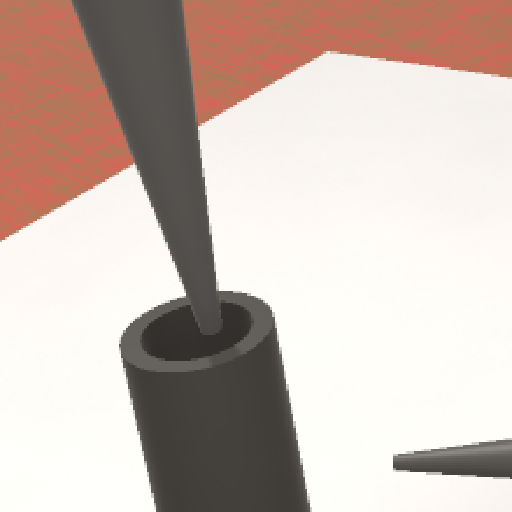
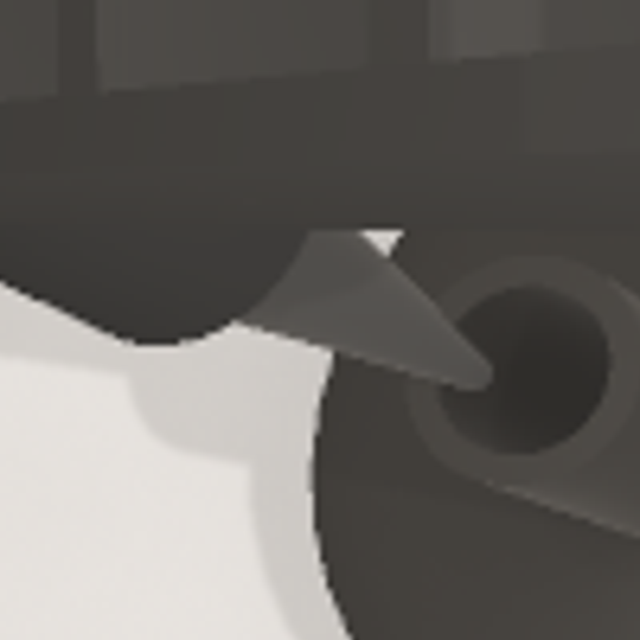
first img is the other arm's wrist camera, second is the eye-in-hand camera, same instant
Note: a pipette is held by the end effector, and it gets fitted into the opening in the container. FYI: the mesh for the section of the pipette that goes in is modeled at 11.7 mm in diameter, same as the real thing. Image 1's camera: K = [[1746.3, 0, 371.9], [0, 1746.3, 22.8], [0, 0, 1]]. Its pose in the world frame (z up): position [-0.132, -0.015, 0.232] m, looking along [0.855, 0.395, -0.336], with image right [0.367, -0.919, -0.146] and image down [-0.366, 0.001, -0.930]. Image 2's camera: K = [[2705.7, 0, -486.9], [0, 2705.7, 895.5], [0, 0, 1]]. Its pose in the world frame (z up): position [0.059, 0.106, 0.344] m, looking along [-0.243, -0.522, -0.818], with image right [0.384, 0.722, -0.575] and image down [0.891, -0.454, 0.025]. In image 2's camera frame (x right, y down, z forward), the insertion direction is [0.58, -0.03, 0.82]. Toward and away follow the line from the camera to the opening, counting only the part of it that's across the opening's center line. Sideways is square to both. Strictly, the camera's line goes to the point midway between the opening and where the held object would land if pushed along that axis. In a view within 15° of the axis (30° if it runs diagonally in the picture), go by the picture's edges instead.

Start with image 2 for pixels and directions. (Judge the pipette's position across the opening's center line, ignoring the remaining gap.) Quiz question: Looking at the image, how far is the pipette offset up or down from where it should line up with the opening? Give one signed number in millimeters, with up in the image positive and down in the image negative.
-2 mm

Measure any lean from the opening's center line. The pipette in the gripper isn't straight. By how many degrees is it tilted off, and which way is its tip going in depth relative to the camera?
7°, tip toward the camera

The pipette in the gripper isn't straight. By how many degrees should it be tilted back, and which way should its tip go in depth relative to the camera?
7°, tip away from the camera

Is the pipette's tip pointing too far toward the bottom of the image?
Yes

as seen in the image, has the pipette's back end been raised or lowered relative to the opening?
it's been raised.

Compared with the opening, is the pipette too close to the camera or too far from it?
Too far

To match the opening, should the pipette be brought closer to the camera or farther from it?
Closer
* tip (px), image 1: (211, 328)
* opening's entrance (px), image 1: (196, 330)
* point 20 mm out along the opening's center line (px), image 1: (161, 158)
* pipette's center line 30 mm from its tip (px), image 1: (148, 79)
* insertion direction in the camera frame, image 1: [0.15, 0.93, 0.34]
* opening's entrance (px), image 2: (521, 370)
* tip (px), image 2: (477, 375)
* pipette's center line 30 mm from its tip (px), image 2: (303, 272)
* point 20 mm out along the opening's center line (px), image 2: (439, 330)
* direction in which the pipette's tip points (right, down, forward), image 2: [0.64, 0.07, 0.77]
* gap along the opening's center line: 1 mm
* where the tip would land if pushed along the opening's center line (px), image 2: (481, 377)
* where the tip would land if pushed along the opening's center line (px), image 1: (213, 337)

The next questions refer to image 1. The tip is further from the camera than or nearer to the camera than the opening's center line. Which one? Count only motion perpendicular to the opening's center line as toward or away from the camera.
nearer

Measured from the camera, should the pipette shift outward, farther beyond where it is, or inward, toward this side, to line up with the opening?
Outward
